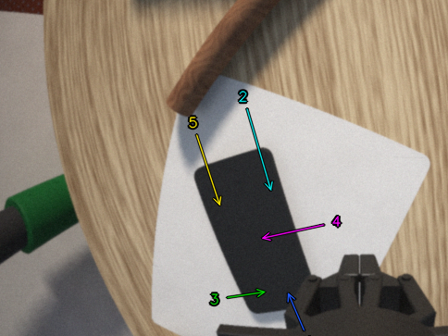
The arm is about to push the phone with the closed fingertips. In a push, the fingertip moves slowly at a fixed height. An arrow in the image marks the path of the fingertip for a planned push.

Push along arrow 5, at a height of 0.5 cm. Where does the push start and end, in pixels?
From [196, 134] to [219, 204]

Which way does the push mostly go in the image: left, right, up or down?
down

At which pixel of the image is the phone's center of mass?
[257, 239]

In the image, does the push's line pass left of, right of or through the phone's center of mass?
Left of it

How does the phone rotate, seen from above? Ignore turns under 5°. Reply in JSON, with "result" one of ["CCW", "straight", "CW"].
{"result": "CCW"}
